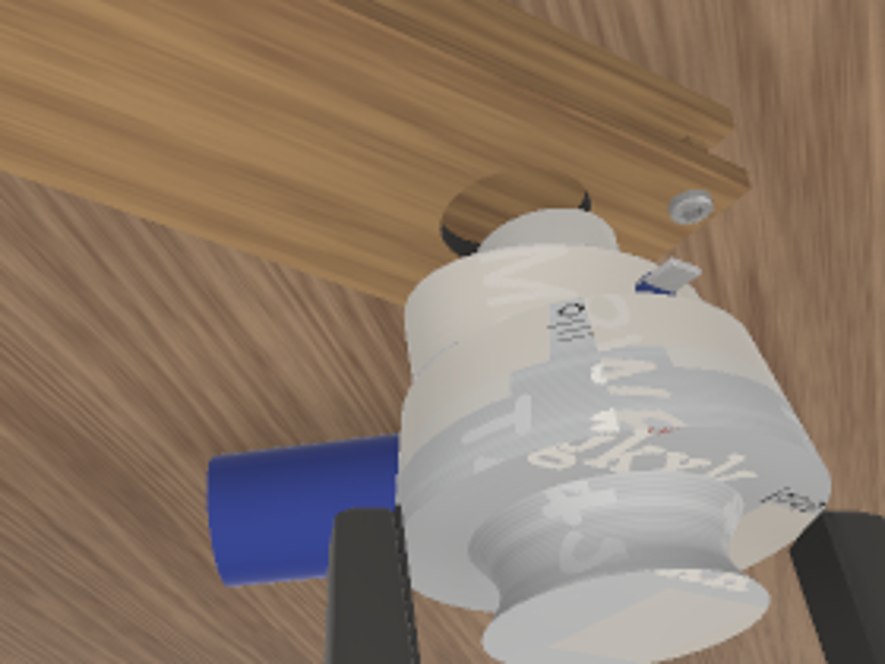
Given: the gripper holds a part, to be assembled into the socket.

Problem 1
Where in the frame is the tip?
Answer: (541, 252)
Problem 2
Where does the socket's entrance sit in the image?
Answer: (514, 218)
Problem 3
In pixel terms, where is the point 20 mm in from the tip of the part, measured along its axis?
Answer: (570, 387)
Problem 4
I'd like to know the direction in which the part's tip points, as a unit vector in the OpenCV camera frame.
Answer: [-0.04, -0.89, 0.45]
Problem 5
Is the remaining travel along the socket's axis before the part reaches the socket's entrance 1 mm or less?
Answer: No
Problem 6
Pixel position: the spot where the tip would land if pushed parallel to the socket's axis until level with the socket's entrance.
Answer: (528, 170)
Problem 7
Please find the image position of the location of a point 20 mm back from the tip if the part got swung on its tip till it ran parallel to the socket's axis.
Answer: (563, 387)
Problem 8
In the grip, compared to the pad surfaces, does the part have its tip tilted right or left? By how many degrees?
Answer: Left, 2°
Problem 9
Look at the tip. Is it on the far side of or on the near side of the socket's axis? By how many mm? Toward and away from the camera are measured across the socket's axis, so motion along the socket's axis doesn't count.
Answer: Near side, 9 mm
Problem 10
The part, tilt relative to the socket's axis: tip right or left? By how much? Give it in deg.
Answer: Left, 2°
